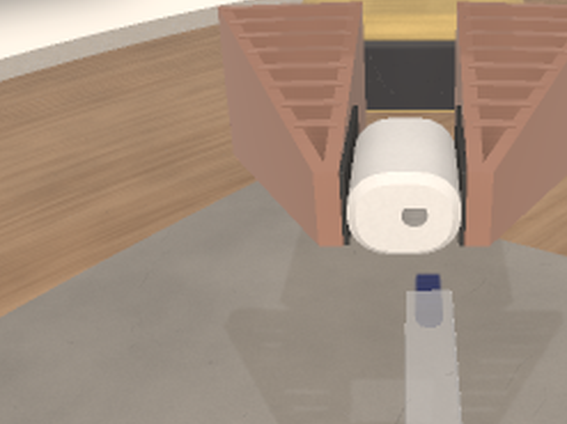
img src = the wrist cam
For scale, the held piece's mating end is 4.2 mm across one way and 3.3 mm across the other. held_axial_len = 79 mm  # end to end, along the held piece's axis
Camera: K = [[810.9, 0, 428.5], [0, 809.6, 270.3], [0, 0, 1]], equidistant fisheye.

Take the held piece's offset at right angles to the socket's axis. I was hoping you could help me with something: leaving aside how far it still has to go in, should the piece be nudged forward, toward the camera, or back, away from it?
forward
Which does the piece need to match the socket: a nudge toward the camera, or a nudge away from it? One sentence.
It needs a nudge toward the camera.
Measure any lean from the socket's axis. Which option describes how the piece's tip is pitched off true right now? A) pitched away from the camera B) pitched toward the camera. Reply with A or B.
A
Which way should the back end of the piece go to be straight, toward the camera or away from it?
Away from the camera, by 4°.
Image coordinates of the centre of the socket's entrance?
(414, 215)
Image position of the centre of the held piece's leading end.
(428, 280)
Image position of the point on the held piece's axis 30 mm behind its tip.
(432, 404)
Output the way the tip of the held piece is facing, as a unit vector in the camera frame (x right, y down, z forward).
[-0.02, -0.52, 0.86]
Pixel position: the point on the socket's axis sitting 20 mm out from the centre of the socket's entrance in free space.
(415, 286)
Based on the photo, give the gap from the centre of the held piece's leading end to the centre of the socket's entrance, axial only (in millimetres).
11.4 mm
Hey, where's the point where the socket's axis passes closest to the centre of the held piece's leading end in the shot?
(414, 253)
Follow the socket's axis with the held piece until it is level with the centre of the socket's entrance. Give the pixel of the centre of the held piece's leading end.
(426, 241)
